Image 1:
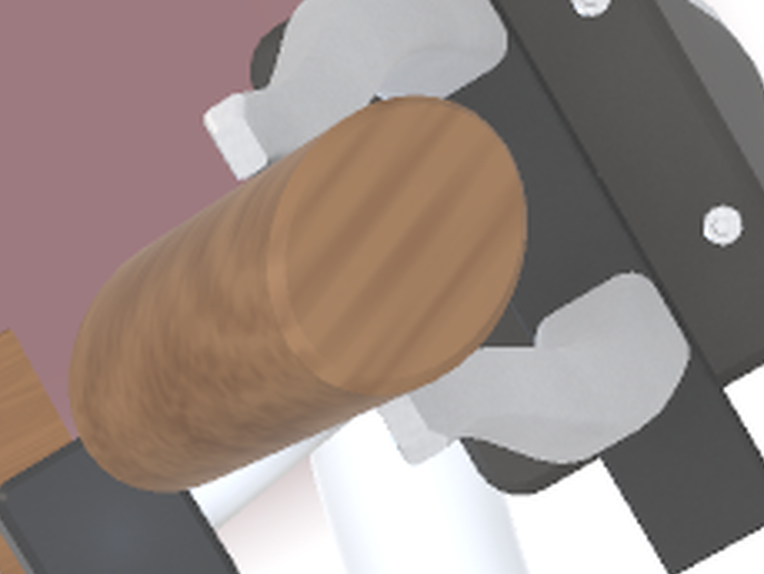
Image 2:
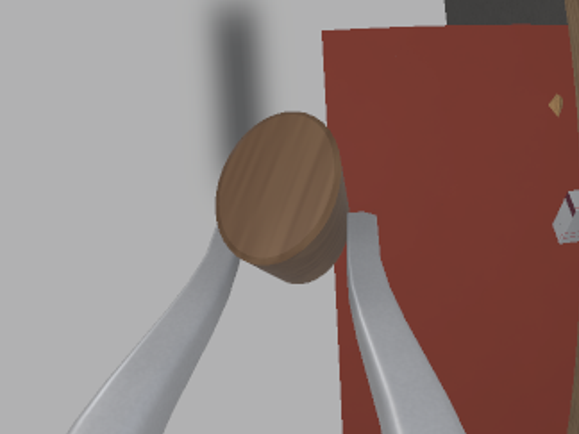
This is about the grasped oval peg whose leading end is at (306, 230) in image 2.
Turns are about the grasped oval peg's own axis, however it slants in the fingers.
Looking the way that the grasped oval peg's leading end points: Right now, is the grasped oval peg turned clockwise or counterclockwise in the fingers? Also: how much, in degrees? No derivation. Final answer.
Clockwise, 19°

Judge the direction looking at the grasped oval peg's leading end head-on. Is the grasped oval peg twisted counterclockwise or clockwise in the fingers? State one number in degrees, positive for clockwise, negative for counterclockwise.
-19

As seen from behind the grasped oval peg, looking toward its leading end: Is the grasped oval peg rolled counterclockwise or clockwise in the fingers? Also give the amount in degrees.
Clockwise, 19°
